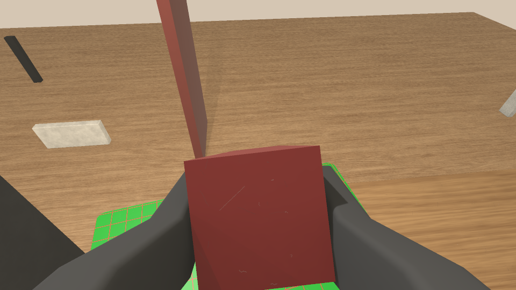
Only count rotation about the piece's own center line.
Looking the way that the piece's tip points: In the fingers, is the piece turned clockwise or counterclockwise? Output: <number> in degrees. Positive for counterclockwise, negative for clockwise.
7
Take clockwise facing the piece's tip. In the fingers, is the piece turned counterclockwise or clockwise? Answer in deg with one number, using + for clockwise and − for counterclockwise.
7
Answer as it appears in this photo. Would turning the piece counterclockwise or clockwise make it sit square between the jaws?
clockwise
